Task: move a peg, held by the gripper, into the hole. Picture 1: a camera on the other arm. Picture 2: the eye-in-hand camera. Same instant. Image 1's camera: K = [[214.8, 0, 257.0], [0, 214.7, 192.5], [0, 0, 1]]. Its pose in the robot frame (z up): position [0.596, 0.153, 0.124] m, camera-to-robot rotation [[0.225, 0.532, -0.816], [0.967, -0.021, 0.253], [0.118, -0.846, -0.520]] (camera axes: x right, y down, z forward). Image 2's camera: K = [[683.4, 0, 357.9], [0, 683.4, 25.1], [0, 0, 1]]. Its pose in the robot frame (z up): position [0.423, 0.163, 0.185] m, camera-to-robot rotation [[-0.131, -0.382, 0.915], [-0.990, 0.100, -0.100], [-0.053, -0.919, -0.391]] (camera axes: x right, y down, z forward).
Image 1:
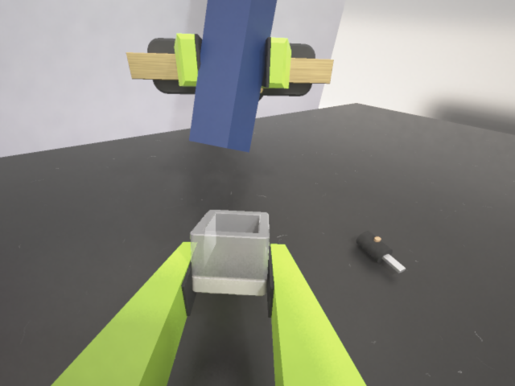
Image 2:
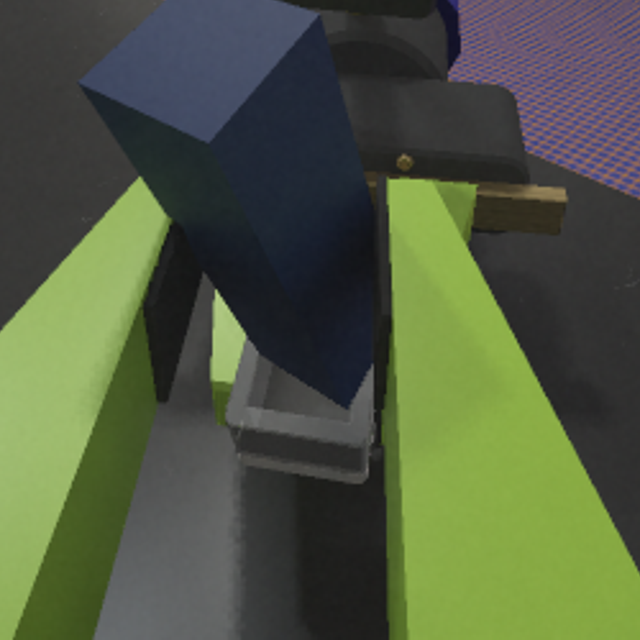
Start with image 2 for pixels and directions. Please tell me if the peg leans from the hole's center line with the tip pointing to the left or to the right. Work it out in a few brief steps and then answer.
Tip at x=331, y=332
50 mm back along its center line: x=252, y=161
If it were straight, that would be at x=317, y=146
The difference has a component of 66.0 px to the left
At about 8.34 px/mm, that's 66.0 / 8.34 = 7.9 mm
Its tail end leans asin(7.9 / 50) = 9° that way, so its tip points to the right
Answer: right
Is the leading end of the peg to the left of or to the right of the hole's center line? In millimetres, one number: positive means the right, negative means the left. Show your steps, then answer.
Tip at x=331, y=332, hole at x=308, y=360
Gap along the axis ≈ 29.7 mm
Pushed straight in, it lands at x=336, y=399
Its miss has a component of 24.1 px to the right
Scale that way ≈ 4.96 px/mm
Offset = 24.1 / 4.96 = 4.9 mm
Answer: 4.9
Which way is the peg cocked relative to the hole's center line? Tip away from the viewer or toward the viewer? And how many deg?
1 degree away
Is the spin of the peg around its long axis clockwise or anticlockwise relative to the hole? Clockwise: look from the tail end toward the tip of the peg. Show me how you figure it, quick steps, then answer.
Across its tip, its midline runs from x=302, y=381 to x=358, y=287
Matched to the hole, that would run from x=322, y=388 to x=339, y=282
So it's rolled about 23° clockwise
Answer: clockwise
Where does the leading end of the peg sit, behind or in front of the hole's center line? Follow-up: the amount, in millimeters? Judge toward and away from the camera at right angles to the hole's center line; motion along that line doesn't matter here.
8.4 mm in front
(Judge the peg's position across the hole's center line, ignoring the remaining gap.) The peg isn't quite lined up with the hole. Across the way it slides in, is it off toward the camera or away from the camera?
toward
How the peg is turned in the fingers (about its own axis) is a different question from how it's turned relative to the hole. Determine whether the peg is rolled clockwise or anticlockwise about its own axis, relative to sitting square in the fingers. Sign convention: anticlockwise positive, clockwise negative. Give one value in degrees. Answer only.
-30
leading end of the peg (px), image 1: x=220, y=146
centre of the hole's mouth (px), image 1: x=234, y=221
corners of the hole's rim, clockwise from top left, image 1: x=215, y=212, x=259, y=214, x=258, y=232, x=203, y=229
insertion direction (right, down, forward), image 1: [-0.04, 0.97, 0.23]
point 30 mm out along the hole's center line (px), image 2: x=298, y=289
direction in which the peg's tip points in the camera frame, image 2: [0.16, 0.72, 0.68]
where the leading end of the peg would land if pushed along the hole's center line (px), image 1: x=220, y=215
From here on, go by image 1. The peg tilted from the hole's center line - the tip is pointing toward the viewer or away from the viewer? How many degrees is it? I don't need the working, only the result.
2 degrees toward
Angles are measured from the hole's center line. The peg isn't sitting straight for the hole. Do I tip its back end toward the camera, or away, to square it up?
Toward
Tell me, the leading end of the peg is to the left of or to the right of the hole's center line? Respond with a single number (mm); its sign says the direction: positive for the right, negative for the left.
-5.9
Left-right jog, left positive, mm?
-5.9 mm
